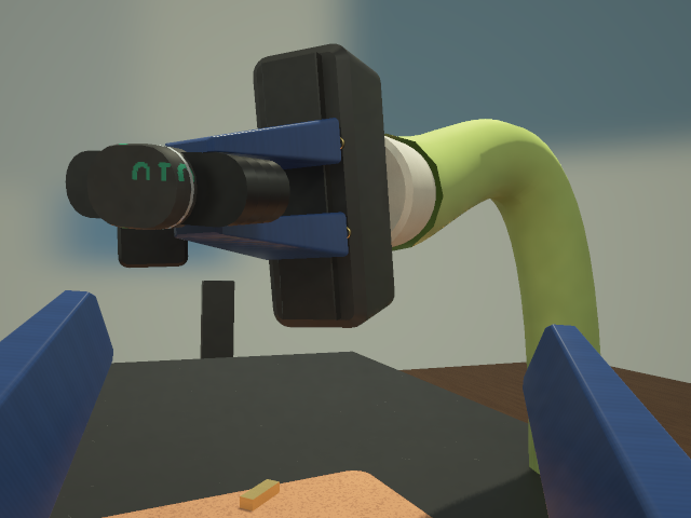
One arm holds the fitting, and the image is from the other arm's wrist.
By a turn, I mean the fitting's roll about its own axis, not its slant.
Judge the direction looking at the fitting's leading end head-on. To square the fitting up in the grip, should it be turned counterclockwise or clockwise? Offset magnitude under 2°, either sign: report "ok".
Counterclockwise
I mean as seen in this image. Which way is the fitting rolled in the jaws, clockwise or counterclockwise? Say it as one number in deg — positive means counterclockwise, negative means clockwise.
-7
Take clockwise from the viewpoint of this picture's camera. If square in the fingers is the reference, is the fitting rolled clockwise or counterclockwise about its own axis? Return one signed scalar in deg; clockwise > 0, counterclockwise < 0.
7
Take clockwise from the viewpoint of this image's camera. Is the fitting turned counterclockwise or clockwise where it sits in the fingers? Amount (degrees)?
Clockwise, 7°
